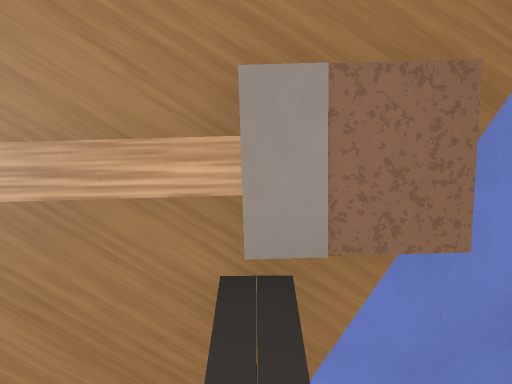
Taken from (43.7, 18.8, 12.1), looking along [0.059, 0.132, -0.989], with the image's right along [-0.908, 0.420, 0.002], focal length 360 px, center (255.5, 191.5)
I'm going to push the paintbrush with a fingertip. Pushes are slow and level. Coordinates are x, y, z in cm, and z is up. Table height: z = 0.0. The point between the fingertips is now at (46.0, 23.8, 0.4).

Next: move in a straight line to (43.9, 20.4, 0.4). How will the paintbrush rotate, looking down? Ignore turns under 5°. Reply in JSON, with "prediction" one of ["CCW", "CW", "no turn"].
{"prediction": "no turn"}

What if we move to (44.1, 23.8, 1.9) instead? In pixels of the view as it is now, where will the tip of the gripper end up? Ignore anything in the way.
(312, 296)
